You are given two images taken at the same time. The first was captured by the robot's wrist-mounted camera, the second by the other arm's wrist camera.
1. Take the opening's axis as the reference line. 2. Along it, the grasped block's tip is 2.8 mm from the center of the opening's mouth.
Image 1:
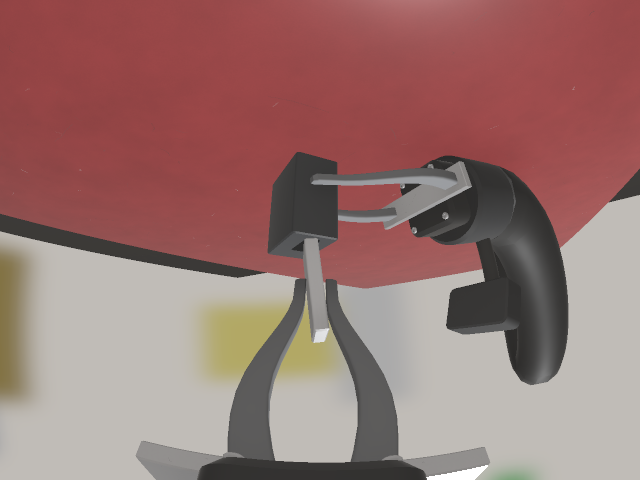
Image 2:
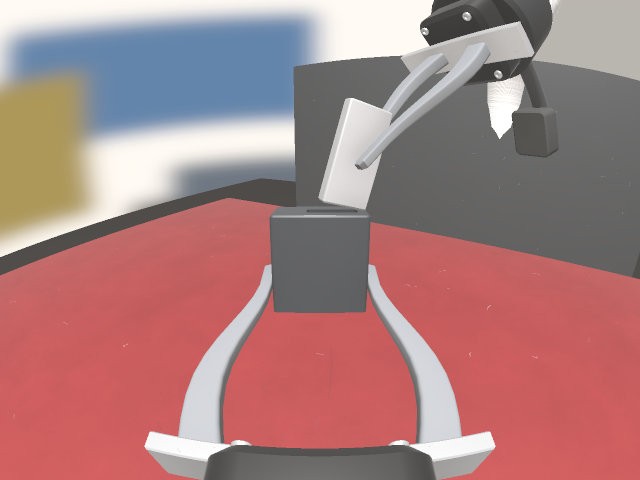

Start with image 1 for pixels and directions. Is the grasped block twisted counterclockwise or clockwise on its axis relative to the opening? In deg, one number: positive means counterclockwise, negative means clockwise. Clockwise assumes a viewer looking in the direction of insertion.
21
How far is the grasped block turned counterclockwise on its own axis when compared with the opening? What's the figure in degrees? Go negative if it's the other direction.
21
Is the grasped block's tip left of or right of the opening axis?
Right
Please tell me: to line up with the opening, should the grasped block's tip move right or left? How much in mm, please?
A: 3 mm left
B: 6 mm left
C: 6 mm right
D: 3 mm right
A
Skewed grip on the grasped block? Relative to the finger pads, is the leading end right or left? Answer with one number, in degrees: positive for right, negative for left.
-7
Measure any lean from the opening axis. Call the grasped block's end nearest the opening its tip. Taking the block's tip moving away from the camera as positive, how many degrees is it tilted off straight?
13°
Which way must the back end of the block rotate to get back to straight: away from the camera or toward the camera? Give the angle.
Away from the camera, 13°
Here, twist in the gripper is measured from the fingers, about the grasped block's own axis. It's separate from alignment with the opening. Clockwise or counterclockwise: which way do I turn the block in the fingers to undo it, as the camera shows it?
counterclockwise
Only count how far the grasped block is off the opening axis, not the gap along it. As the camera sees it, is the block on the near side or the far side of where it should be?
the near side
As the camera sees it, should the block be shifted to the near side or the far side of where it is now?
the far side
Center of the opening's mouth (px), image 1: [305, 245]
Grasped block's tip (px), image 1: [309, 248]
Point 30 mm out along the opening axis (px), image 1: [303, 301]
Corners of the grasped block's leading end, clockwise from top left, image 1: [305, 238], [316, 237], [313, 257], [304, 258]
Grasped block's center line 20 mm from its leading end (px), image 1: [313, 283]
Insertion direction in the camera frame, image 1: [0.02, -0.95, 0.32]
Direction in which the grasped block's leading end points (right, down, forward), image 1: [-0.11, -0.85, 0.52]
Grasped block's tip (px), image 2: [341, 205]
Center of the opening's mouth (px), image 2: [332, 210]
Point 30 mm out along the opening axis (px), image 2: [332, 145]
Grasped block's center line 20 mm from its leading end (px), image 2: [353, 163]
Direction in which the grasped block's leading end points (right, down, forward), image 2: [-0.26, 0.93, 0.27]
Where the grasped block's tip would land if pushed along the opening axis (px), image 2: [341, 211]
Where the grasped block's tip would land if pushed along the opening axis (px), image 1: [310, 243]
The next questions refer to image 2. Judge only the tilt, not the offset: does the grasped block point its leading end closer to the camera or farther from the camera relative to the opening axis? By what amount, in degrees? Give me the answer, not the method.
0°
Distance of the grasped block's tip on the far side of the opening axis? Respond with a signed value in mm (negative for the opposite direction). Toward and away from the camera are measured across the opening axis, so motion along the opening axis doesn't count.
-1
